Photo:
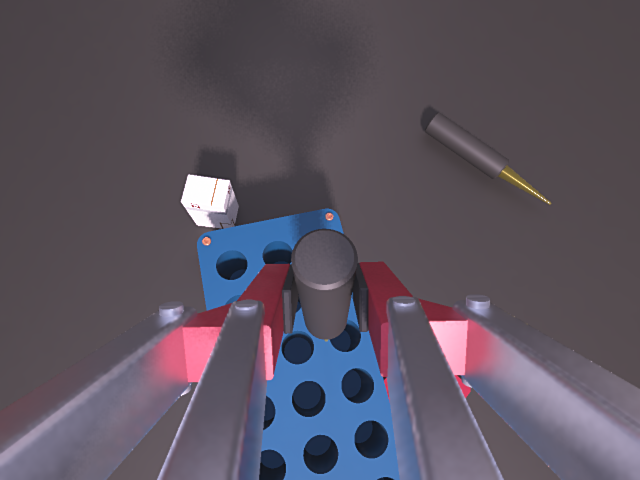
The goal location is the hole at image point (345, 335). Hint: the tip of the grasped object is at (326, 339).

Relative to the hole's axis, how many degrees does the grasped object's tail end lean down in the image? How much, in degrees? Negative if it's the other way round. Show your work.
Tip at (326, 339)
50 mm back along its center line: (325, 313)
If it were straight, that would be at (335, 329)
The difference has a component of 16.3 px up in the image
At about 2.66 px/mm, that's 16.3 / 2.66 = 6.1 mm
Its tail end leans asin(6.1 / 50) = 7° that way, so its tip points down in the image
=> -7
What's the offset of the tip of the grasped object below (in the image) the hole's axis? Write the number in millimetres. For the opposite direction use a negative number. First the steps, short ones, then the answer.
Tip at (326, 339), hole at (345, 335)
Gap along the axis ≈ 3.4 mm
Pushed straight in, it lands at (325, 340)
Its miss has a component of 4.7 px down in the image
Scale that way ≈ 2.01 px/mm
Offset = 4.7 / 2.01 = 2.3 mm
=> 2.3
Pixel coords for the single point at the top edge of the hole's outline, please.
(344, 319)
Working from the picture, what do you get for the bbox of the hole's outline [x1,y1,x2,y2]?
[329, 319, 360, 351]
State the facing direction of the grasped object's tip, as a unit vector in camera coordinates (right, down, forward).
[0.00, 0.43, 0.90]
